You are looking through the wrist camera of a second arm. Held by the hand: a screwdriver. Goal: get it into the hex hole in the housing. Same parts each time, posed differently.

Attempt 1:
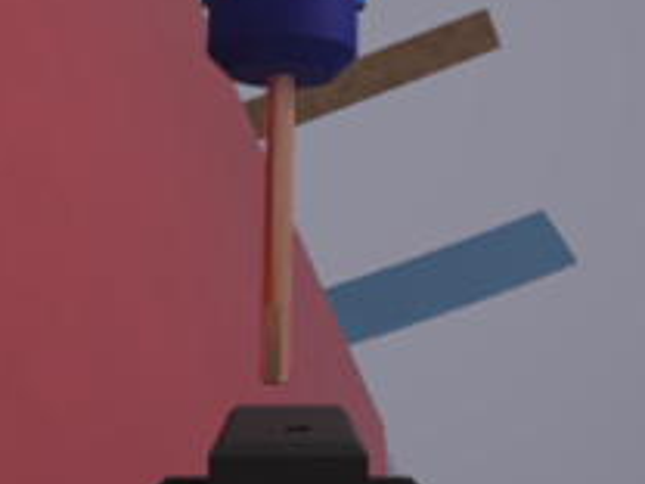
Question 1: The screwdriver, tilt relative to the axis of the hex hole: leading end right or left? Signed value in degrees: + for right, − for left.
-1
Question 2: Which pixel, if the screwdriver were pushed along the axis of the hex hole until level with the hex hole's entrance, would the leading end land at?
[274, 422]
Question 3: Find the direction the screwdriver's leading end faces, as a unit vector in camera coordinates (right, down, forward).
[-0.02, 0.97, -0.24]

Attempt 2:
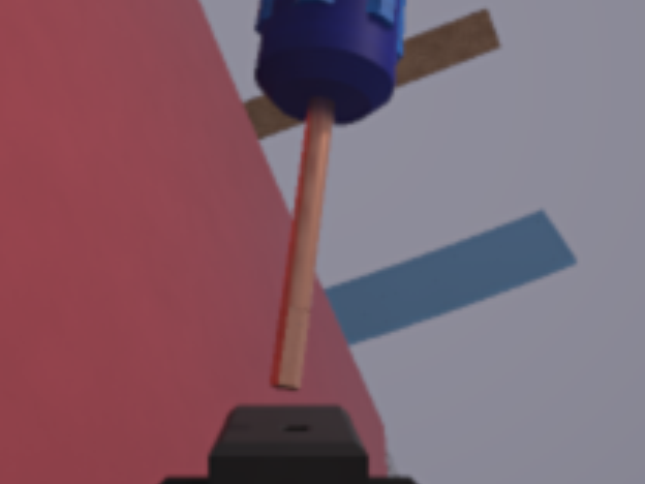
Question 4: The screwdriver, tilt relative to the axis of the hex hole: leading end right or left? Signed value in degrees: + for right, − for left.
-7
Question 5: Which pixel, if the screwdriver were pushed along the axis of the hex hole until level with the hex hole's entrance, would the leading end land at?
[284, 428]
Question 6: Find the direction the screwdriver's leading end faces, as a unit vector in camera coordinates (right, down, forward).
[-0.13, 0.86, -0.50]

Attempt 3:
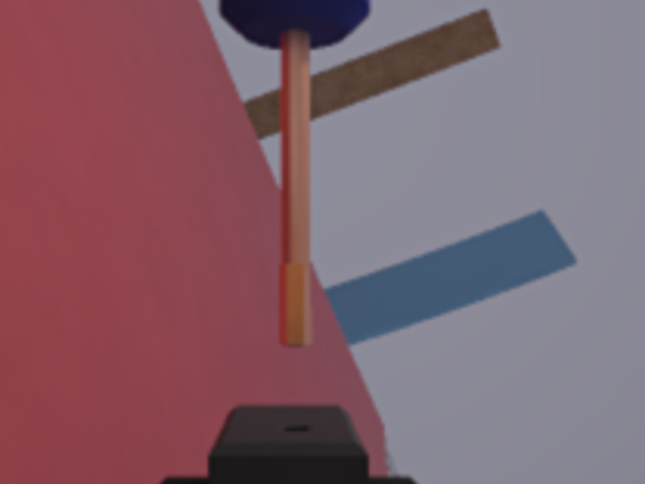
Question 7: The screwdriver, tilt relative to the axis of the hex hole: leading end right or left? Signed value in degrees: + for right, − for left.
0
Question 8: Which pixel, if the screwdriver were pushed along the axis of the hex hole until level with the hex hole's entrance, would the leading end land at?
[295, 428]
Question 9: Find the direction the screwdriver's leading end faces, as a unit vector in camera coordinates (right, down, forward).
[0.00, 0.96, -0.28]

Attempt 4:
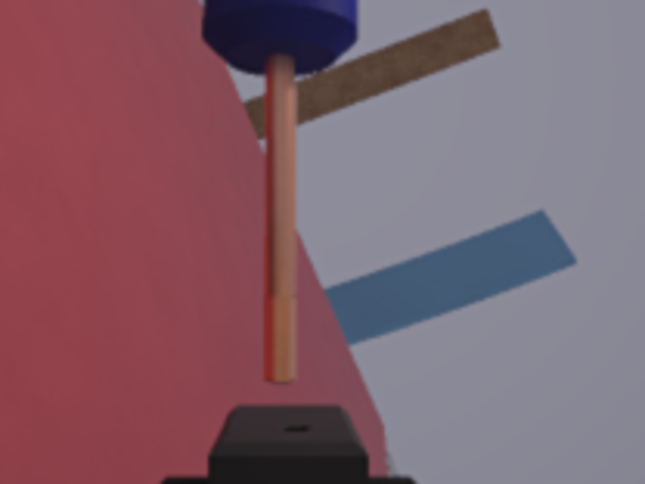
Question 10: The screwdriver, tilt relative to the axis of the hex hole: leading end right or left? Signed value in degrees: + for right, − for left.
0
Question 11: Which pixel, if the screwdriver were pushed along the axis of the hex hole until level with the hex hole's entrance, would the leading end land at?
[280, 434]
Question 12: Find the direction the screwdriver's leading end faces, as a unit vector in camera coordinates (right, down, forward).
[0.00, 0.95, -0.33]
